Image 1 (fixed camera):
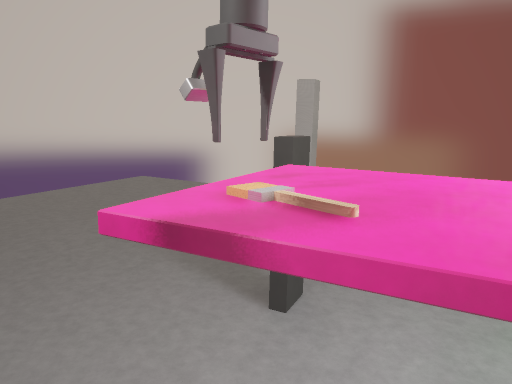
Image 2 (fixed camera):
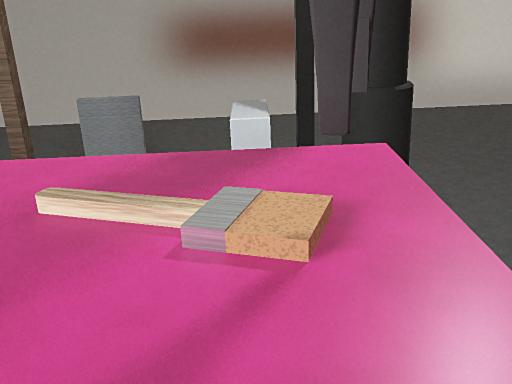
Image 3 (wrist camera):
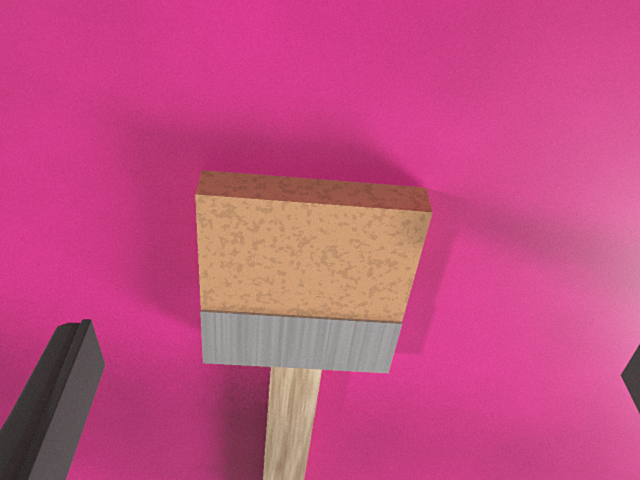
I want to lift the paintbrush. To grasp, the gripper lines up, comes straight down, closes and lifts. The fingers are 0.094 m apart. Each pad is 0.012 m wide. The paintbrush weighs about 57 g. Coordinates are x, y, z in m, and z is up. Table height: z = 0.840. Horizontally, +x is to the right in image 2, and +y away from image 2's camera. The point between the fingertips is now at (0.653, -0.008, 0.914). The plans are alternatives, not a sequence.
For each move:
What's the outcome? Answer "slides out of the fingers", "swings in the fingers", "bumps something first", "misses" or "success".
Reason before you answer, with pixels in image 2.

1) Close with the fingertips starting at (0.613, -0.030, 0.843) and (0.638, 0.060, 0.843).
Open fingertips: (272, 262) and (306, 196)
Their height above the table: 0.003 m
Way in: clear.
The fingers overlap it by 0.009 m from their tips.
Width at the pads: 0.064 m
Once gripped, the pads press on it head-on.
Weight: about 57 g
Center of mass: (208, 214), 0.051 m horizontally from the middle of where it's gripped
The pads can hold that.
Answer: success

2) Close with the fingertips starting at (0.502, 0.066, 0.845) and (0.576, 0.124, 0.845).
Open fingertips: (103, 197) and (218, 167)
Their height above the table: 0.005 m
Way in: a finger hits the paintbrush at (102, 191).
Answer: bumps something first

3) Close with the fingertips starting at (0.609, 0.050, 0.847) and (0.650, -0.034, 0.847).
Open fingertips: (263, 196) and (348, 255)
Their height above the table: 0.007 m
Way in: a finger hits the paintbrush at (253, 190).
Answer: bumps something first
